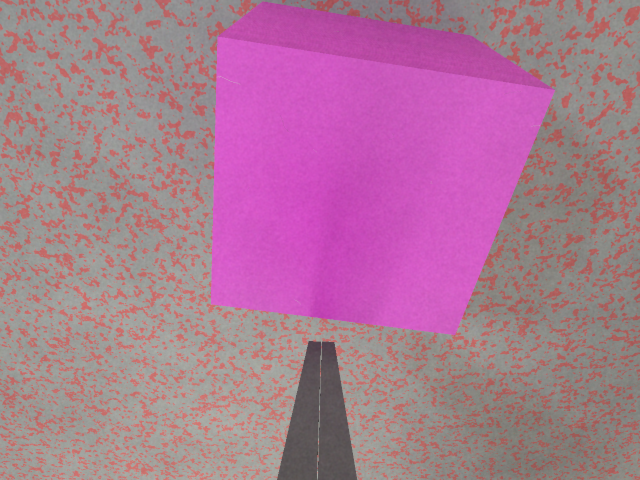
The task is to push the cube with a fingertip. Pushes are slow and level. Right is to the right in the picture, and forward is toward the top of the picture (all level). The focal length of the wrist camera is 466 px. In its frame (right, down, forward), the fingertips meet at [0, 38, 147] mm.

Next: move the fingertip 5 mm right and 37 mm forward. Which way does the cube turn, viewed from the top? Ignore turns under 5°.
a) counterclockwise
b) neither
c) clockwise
b

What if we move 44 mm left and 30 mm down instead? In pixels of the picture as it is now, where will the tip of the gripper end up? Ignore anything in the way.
[204, 295]

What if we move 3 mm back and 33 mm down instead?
[322, 299]

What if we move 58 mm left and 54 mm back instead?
[167, 456]

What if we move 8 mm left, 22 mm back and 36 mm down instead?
[302, 330]
